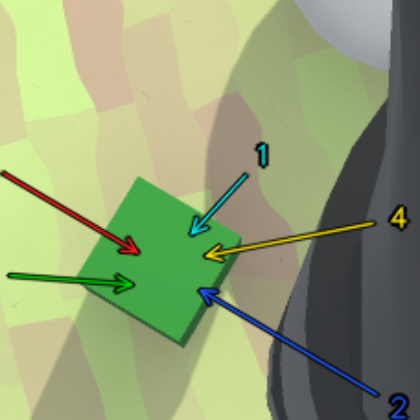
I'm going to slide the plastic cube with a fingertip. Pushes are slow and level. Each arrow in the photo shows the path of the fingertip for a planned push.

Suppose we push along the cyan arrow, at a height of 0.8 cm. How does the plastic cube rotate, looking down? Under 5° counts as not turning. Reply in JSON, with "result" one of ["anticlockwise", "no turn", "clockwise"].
{"result": "no turn"}
